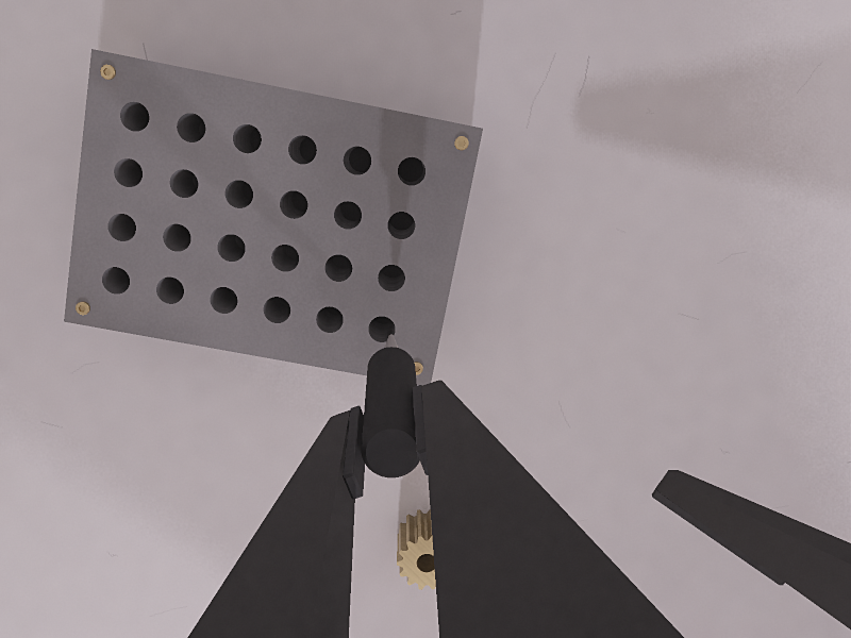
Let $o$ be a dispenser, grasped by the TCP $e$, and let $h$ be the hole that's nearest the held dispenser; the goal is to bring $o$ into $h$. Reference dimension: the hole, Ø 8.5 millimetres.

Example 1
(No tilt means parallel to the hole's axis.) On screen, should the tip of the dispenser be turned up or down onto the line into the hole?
down
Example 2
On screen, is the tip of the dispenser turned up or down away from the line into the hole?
up
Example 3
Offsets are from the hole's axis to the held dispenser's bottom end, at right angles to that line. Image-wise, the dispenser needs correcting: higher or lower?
Lower
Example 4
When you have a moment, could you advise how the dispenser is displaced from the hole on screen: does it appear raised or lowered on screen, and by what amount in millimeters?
Raised, 1 mm
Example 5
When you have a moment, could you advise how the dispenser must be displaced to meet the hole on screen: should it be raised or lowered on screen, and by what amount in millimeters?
Lowered, 1 mm
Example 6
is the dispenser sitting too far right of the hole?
yes
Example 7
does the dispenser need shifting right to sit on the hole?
no
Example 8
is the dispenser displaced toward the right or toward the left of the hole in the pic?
toward the right
